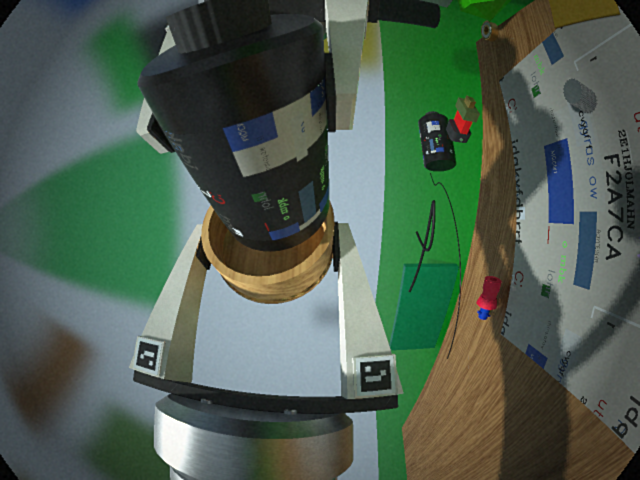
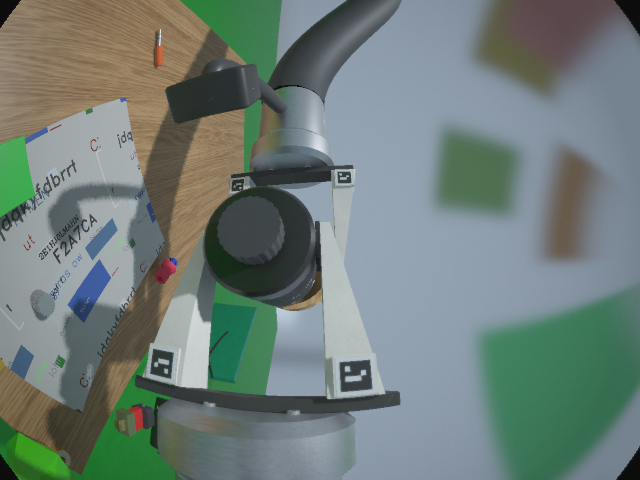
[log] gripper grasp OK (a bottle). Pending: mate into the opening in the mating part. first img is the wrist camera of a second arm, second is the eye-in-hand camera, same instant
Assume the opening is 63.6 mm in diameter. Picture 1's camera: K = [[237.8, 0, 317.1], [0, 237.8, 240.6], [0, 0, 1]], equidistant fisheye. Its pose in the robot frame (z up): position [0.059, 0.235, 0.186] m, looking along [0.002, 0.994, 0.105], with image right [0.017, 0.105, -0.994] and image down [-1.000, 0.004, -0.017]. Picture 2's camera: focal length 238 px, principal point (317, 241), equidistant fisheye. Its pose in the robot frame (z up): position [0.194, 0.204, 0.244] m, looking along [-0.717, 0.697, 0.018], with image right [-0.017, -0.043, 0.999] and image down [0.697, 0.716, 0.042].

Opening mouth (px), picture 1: (265, 218)
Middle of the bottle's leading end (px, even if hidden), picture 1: (276, 205)
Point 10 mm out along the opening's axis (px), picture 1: (261, 206)
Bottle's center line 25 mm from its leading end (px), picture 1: (265, 172)
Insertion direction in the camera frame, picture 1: [0.00, 0.49, 0.87]
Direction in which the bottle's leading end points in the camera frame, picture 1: [0.06, 0.46, 0.89]
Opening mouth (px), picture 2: (289, 265)
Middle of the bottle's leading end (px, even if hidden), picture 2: (281, 272)
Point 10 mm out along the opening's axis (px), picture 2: (287, 262)
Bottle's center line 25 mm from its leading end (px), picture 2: (276, 265)
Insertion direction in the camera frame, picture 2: [0.05, 0.28, 0.96]
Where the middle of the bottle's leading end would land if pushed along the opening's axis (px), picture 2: (282, 273)
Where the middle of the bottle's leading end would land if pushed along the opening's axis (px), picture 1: (277, 208)

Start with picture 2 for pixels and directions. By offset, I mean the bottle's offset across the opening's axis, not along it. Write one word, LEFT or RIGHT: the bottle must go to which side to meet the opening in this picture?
RIGHT

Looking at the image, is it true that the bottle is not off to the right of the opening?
Yes

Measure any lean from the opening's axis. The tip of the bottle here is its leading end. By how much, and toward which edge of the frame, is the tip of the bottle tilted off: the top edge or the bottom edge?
2° toward the bottom edge

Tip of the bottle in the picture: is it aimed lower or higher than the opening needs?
lower

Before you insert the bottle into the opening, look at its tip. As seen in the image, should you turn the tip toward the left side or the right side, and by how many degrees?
The right side, 3 degrees

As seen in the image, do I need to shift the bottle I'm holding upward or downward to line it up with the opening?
upward

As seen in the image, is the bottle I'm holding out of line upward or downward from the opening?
downward
